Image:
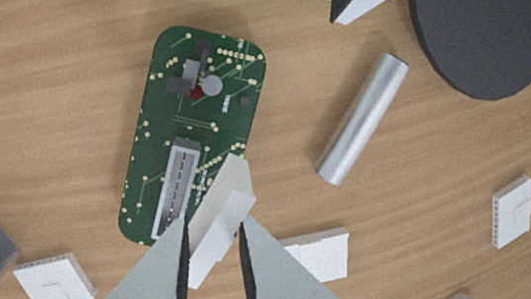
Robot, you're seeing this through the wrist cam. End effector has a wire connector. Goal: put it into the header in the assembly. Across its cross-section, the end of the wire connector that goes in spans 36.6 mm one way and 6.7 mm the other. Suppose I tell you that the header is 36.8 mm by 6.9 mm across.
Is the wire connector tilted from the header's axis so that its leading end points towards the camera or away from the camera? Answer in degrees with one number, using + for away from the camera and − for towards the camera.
-6
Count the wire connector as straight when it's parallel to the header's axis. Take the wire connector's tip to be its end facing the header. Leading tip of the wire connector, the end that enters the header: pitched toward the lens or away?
Toward the lens
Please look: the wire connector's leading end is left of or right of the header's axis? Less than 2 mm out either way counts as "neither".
Right
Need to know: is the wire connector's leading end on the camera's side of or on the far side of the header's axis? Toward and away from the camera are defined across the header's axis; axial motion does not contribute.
Camera's side
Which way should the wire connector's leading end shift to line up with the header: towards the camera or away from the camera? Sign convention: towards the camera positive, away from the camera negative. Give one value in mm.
-5
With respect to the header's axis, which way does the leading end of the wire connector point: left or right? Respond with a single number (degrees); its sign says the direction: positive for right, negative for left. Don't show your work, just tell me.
1
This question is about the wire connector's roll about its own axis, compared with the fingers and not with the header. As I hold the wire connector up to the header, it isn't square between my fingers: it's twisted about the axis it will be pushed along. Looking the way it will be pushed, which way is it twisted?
Clockwise
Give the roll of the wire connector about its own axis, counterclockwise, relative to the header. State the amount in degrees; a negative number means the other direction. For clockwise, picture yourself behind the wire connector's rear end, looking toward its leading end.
-12
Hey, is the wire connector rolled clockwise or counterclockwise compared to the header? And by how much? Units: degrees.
Clockwise, 12°
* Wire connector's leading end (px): (214, 198)
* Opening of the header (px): (174, 197)
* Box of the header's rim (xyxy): [155, 150, 194, 239]
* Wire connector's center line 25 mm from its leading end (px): (213, 241)
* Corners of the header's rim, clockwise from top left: (176, 150), (194, 154), (173, 239), (155, 235)
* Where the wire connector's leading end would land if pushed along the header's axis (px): (213, 188)
